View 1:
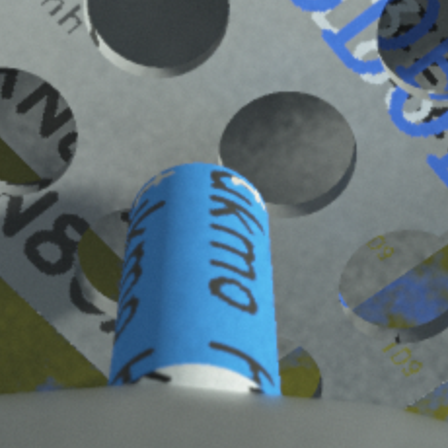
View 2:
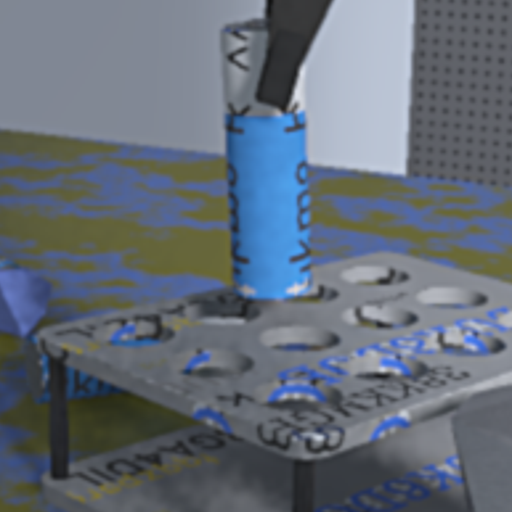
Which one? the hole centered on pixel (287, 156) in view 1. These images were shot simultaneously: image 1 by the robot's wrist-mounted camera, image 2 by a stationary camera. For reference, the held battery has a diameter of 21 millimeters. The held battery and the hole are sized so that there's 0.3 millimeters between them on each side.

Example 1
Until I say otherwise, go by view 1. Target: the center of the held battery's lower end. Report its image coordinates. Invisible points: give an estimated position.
(198, 223)

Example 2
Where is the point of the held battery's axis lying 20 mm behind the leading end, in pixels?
(196, 297)

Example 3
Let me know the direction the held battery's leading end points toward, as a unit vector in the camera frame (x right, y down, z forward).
[0.01, -0.50, 0.86]

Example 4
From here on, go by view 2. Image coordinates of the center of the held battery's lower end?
(272, 288)

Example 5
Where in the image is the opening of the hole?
(300, 338)

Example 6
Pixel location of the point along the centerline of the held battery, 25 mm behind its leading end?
(268, 197)

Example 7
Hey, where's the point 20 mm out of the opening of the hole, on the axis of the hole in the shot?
(302, 265)

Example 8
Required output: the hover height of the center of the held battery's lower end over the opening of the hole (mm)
9.8 mm

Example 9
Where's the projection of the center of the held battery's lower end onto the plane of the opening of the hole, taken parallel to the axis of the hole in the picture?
(271, 323)

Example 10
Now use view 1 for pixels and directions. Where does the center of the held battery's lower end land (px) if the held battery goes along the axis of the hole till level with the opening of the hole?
(200, 194)

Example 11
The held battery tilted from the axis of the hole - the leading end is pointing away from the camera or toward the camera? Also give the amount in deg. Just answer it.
Toward, 3.6°

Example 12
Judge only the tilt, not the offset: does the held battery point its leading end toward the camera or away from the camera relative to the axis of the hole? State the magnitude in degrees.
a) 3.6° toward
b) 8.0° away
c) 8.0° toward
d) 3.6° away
a

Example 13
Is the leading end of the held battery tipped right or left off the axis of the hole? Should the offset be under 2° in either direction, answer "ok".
ok

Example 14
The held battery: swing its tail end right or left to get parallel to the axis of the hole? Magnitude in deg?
Left, 0.8°

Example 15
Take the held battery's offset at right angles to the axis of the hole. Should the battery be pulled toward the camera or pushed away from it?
pulled

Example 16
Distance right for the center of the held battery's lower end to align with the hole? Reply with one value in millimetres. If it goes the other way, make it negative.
13.7

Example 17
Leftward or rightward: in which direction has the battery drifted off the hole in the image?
Leftward
